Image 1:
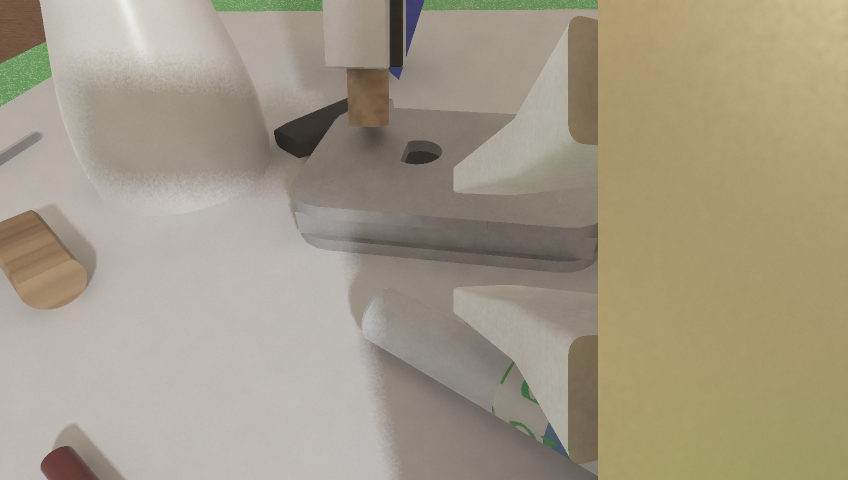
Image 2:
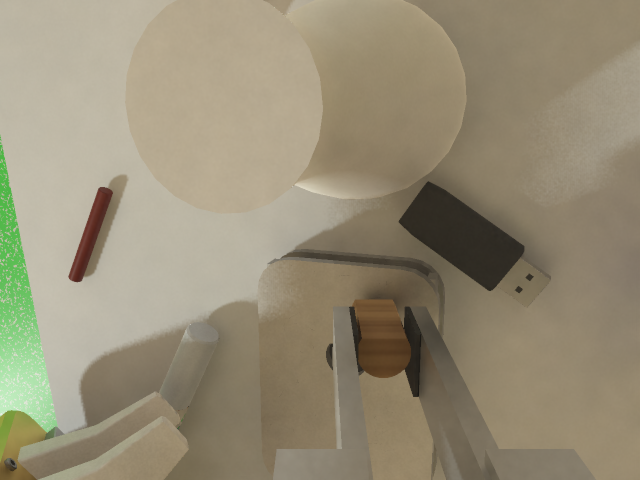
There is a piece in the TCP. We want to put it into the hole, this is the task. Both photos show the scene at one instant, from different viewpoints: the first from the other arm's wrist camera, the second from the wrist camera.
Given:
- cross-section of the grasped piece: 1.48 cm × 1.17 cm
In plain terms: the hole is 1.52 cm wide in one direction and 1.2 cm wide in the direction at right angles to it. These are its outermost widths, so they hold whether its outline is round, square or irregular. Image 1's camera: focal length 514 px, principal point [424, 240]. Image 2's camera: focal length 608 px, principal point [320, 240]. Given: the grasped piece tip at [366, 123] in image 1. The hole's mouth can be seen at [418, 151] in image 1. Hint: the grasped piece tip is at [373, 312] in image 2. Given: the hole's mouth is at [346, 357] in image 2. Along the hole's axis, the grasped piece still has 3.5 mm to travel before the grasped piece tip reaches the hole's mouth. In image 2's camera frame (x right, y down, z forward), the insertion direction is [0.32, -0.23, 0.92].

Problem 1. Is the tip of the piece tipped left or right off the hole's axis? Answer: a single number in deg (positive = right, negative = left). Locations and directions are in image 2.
-18.6

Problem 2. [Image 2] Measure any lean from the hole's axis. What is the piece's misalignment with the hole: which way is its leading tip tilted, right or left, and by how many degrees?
Left, 18.6 degrees

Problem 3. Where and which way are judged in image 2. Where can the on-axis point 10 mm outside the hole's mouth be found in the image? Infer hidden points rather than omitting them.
[338, 369]

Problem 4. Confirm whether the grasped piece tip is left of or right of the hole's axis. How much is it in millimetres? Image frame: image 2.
right, 9.9 mm

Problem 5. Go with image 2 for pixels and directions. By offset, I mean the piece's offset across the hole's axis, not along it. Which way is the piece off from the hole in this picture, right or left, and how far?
Right, 9.9 mm

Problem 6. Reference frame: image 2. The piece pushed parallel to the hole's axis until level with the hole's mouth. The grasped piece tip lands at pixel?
[376, 308]

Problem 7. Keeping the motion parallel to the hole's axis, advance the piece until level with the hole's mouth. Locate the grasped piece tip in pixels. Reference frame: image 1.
[367, 133]

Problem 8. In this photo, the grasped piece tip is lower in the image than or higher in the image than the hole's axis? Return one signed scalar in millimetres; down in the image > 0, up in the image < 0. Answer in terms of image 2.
-19.0

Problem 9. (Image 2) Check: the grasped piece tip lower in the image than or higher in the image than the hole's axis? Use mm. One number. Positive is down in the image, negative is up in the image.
-19.0

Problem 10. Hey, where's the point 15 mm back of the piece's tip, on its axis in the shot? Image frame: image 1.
[365, 76]

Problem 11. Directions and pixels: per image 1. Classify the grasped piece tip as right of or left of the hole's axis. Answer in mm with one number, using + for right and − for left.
-15.8
